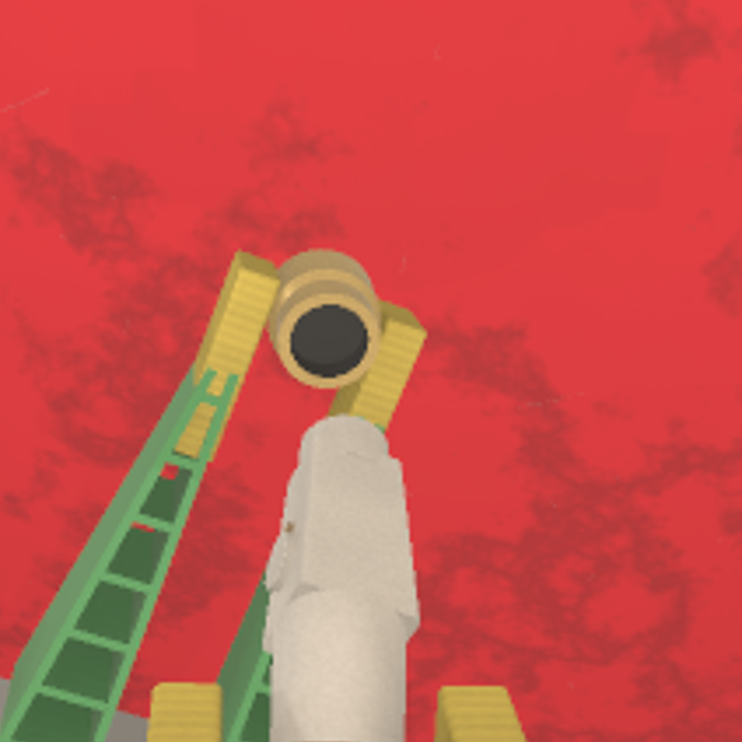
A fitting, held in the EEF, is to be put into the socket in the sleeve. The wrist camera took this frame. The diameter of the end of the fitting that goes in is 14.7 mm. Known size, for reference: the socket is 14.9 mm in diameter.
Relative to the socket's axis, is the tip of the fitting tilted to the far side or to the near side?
near side

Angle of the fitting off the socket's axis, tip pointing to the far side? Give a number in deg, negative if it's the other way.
-12

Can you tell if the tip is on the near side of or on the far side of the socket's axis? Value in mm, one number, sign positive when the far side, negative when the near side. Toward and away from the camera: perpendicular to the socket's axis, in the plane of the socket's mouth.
+7

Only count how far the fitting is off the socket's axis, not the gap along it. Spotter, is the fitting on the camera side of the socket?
No

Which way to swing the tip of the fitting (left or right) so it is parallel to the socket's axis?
left

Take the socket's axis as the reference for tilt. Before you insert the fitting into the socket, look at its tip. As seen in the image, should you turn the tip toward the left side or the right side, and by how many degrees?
The left side, 9 degrees
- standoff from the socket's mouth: 30 mm
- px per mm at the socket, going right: 5.3

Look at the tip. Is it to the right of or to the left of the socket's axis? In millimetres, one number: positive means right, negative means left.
-1
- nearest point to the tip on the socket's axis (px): (345, 411)
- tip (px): (344, 447)
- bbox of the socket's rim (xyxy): [289, 304, 368, 377]
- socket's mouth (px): (329, 341)
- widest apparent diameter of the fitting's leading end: 84 px
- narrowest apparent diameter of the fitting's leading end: 63 px
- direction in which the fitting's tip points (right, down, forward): [0.09, -0.59, 0.81]
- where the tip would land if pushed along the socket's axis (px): (328, 374)
